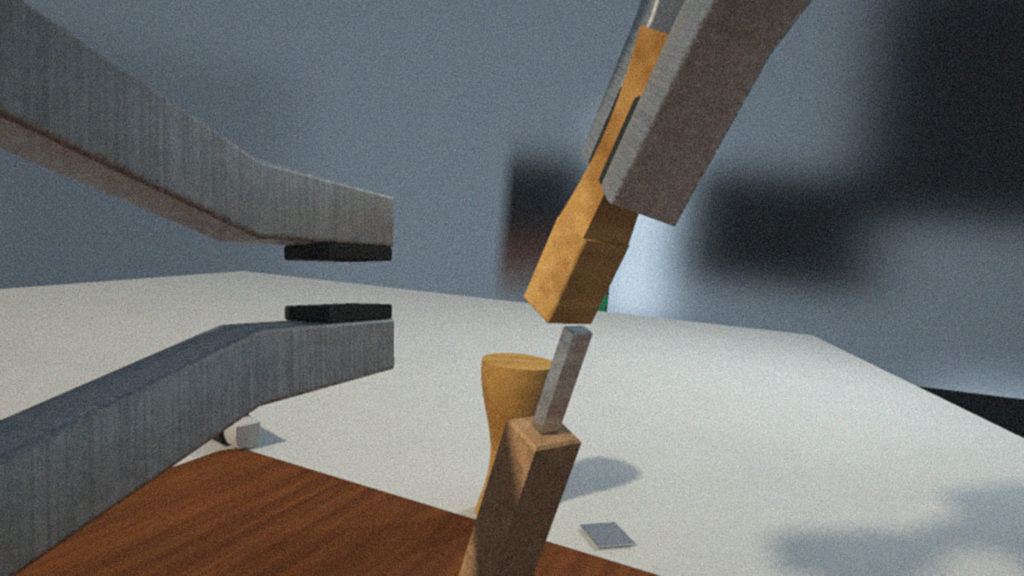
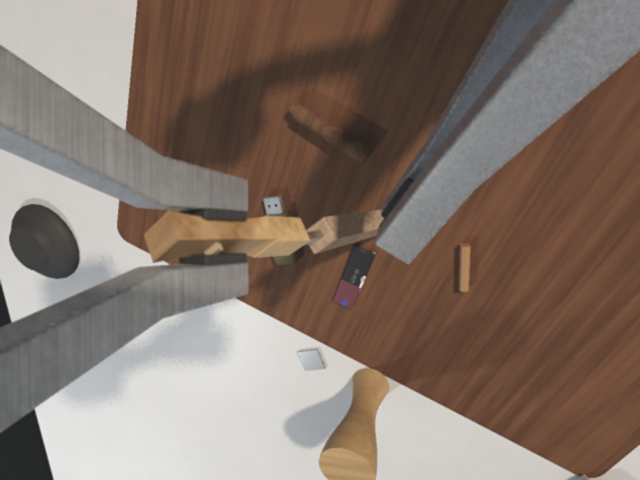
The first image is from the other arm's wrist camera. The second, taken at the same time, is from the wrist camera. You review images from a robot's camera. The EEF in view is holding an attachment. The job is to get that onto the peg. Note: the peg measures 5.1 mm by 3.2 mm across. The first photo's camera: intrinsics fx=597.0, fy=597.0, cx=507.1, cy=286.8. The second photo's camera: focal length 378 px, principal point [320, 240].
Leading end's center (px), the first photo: [557, 311]
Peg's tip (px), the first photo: [578, 328]
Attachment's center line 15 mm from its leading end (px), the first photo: [589, 240]
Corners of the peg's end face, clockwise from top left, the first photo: [566, 325], [583, 325], [590, 331], [574, 331]
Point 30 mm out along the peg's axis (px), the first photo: [629, 178]
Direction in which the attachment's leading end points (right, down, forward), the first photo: [-0.35, 0.85, 0.40]
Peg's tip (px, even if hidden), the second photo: [286, 243]
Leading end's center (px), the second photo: [294, 236]
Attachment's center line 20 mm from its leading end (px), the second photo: [252, 236]
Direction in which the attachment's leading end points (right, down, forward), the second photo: [0.55, -0.01, 0.83]
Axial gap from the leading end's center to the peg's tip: 0.3 cm
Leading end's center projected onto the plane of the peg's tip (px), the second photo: [299, 235]
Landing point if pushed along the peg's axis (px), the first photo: [551, 327]

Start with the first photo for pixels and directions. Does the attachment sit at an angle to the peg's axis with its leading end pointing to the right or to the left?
Left

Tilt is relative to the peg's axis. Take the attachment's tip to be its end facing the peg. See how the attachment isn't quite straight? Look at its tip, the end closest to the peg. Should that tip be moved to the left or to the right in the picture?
Right

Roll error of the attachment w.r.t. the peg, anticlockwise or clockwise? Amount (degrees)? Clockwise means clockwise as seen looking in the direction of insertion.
1 deg clockwise

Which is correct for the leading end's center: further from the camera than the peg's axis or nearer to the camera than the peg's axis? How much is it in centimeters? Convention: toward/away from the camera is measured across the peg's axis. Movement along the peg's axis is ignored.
0.4 cm nearer

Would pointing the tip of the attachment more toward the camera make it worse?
No

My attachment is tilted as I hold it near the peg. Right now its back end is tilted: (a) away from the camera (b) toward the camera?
b

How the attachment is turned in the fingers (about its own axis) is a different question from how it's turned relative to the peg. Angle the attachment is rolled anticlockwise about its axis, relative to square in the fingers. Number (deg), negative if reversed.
29
